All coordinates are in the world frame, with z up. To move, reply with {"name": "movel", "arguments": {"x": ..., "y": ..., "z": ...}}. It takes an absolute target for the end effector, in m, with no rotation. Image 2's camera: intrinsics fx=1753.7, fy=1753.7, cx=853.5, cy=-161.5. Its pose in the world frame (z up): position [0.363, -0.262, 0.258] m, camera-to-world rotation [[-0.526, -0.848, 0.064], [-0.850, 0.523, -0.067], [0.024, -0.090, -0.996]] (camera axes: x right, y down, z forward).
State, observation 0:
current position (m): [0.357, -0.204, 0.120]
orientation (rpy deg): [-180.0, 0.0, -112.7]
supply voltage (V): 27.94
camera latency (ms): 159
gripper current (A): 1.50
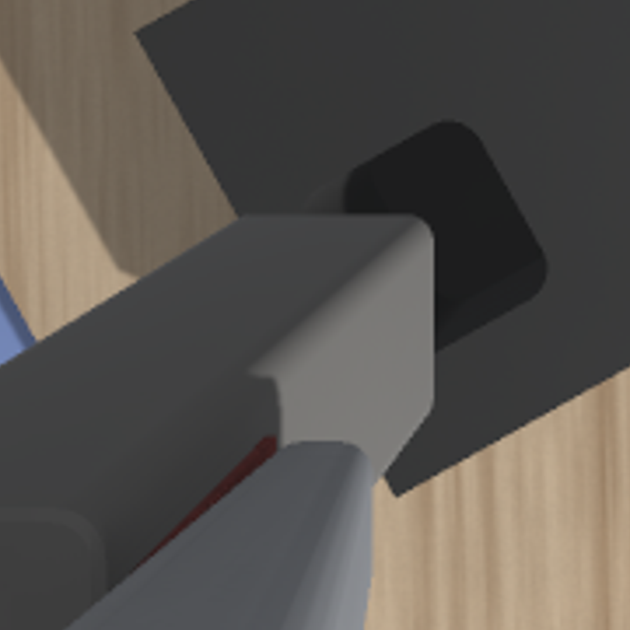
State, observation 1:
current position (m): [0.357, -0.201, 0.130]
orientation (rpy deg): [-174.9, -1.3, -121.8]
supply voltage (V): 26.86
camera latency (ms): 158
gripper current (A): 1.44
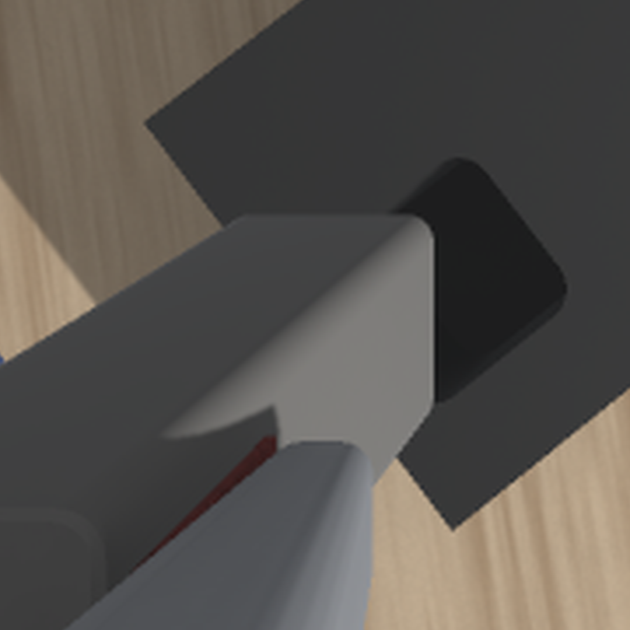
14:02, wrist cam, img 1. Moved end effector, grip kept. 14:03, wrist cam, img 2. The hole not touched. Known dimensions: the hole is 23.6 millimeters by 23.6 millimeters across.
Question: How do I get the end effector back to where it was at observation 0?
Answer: {"name": "movel", "arguments": {"x": 0.357, "y": -0.204, "z": 0.120}}
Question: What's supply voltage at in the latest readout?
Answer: 26.86 V
